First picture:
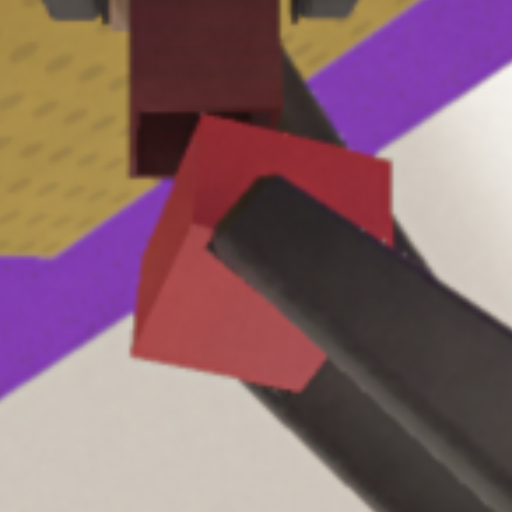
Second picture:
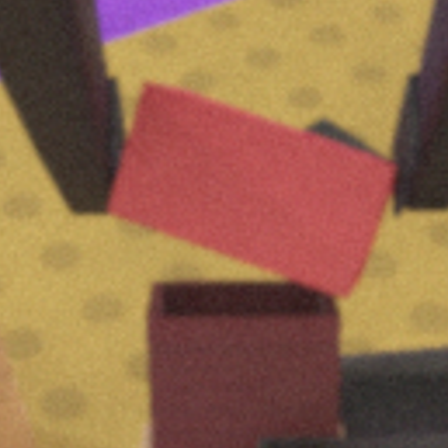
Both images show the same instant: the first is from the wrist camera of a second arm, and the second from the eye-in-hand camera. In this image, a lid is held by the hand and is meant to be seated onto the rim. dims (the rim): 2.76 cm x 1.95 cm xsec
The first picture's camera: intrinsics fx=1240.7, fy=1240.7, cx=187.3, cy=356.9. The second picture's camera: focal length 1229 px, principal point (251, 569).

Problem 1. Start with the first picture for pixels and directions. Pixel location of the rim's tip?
(199, 146)

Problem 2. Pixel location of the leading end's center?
(258, 210)

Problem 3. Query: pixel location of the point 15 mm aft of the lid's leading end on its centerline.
(252, 304)

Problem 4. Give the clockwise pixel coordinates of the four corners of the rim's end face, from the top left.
(129, 106), (283, 107), (259, 180), (127, 179)

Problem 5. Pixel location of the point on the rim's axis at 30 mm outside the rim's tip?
(203, 361)

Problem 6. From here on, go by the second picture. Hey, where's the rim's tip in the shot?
(242, 297)

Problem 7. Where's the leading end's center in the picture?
(242, 249)

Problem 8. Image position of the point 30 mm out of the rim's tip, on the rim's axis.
(240, 81)

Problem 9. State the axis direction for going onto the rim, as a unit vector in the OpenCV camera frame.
[0.00, 0.88, 0.48]

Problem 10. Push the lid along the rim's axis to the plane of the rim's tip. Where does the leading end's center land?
(242, 313)

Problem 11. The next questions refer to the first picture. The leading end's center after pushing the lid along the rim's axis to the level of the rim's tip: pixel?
(256, 146)

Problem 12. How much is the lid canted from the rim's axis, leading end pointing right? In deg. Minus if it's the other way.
+4.5

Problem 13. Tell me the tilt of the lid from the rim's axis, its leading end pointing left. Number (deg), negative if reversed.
-4.5

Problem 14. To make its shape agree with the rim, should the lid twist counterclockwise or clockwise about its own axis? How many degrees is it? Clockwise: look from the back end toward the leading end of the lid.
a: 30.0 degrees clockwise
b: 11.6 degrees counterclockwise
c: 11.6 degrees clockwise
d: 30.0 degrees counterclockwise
b

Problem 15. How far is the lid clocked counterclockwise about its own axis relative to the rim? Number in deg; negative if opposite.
-11.6

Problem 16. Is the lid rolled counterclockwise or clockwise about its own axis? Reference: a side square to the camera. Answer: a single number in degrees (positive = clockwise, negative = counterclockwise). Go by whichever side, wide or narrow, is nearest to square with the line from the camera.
+15.9

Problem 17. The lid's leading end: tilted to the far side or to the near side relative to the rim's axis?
Far side

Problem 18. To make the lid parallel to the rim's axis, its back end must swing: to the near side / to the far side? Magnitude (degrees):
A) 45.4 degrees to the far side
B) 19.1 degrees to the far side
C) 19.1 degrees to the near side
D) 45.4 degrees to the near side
B

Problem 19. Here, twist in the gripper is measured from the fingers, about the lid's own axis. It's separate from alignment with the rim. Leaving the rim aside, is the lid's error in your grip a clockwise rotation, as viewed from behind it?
Yes

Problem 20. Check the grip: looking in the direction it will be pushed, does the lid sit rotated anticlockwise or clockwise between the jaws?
It sits rotated clockwise between the jaws.

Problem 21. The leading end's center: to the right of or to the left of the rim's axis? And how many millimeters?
Right, 7.8 mm
